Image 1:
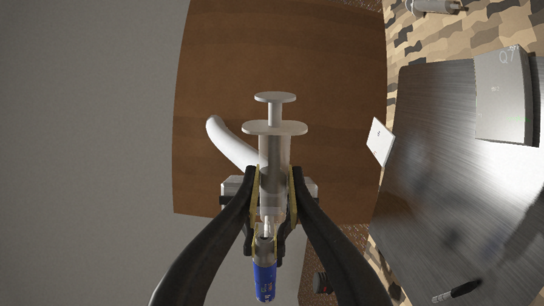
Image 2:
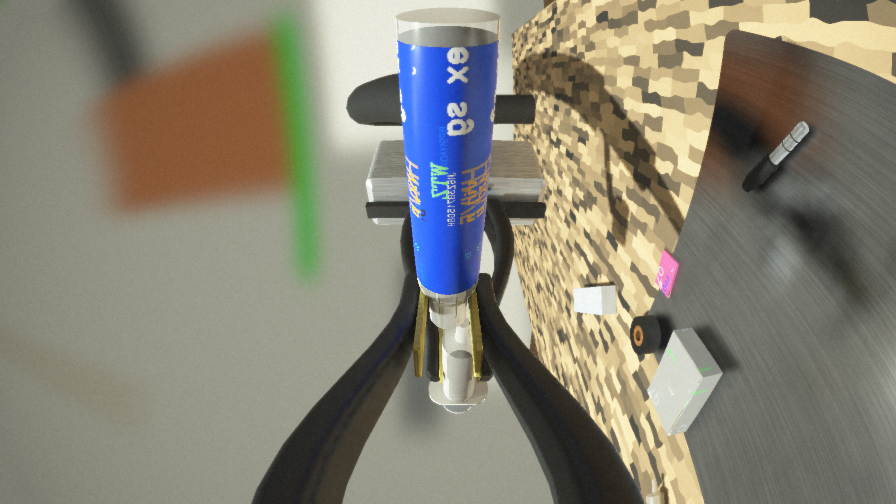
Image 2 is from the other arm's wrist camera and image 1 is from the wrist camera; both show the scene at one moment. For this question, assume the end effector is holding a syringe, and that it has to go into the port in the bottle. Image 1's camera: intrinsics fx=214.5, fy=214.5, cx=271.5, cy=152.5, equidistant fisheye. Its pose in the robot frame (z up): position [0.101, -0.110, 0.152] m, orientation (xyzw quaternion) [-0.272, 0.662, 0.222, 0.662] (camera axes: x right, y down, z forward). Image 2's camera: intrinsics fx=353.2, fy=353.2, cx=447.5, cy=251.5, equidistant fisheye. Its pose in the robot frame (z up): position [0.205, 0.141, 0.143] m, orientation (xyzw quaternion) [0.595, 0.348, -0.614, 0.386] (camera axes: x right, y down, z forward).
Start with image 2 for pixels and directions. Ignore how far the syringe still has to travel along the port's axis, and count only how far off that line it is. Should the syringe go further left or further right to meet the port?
left
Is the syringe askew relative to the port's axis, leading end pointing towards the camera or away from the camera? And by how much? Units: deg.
Towards, 1°
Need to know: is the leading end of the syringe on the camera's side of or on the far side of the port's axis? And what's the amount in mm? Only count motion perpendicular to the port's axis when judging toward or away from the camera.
Camera's side, 0.5 mm
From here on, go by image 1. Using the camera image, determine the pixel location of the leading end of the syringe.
(272,231)
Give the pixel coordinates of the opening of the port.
(264,236)
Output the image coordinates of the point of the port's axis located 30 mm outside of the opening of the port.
(263,203)
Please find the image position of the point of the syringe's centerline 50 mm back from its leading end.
(274,168)
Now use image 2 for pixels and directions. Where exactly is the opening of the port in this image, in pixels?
(448,314)
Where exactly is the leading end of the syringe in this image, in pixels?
(463,322)
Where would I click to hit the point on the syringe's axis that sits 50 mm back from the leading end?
(459,373)
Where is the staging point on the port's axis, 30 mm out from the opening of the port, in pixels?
(448,351)
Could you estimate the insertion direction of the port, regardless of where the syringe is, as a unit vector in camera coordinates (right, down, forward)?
[0.00, -0.67, -0.74]
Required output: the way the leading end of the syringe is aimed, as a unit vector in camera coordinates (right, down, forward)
[0.00, -0.66, -0.75]
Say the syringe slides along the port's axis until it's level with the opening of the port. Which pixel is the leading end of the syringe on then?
(463,316)
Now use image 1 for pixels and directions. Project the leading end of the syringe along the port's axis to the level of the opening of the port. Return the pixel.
(272,235)
